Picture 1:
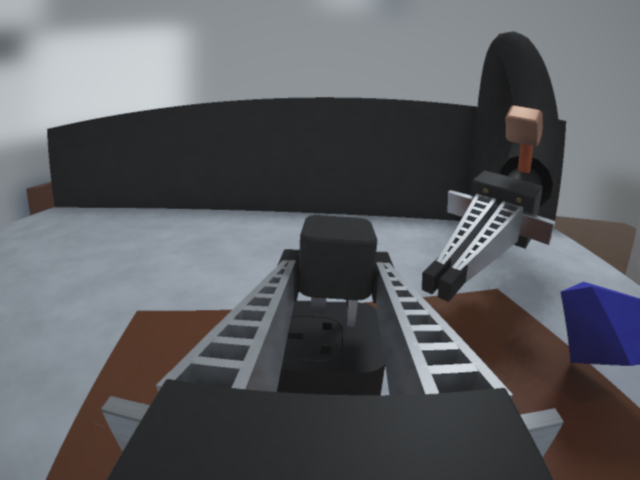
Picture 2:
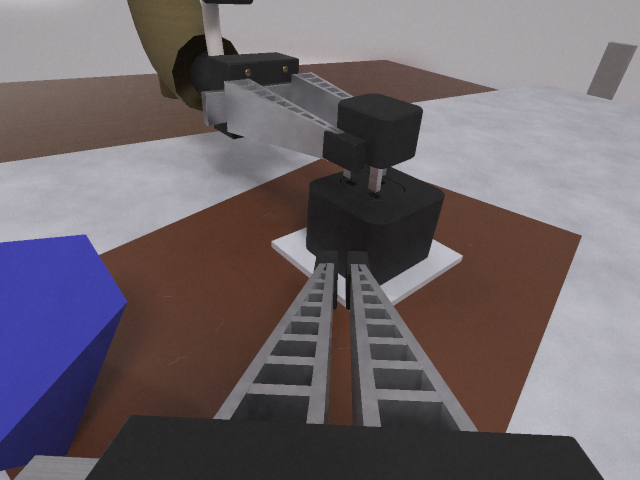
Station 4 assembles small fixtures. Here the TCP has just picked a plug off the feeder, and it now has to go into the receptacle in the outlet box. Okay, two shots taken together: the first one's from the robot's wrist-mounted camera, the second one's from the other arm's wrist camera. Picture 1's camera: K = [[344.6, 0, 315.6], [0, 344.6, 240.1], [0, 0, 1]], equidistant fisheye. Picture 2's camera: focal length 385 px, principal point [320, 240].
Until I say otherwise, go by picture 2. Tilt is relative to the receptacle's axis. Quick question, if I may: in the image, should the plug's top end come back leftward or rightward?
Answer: It should come back 2° rightward.
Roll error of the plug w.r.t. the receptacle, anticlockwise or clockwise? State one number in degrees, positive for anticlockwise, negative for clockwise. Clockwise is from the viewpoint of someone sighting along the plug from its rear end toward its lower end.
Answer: 0
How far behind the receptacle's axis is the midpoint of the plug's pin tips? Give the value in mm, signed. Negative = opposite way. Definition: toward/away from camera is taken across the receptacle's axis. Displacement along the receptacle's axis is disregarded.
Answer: -14.5
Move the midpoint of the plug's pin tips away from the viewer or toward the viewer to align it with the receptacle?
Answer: away
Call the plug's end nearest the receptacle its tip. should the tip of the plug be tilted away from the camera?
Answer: no
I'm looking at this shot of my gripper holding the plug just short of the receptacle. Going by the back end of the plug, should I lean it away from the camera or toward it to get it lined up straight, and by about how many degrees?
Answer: Away from the camera, 2°
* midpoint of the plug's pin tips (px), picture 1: [332, 311]
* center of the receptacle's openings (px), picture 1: [308, 336]
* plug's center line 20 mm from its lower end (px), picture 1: [334, 278]
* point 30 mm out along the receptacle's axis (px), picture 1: [308, 285]
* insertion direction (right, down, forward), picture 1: [-0.01, 0.95, 0.31]
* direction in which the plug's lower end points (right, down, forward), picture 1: [-0.05, 0.95, 0.32]
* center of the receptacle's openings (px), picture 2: [372, 185]
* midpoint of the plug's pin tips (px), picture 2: [371, 179]
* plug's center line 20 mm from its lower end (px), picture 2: [374, 149]
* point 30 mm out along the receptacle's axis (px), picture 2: [378, 143]
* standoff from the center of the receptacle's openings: 11.0 mm
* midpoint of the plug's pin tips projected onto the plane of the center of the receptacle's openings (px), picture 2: [369, 194]
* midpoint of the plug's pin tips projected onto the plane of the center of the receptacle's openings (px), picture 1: [331, 328]
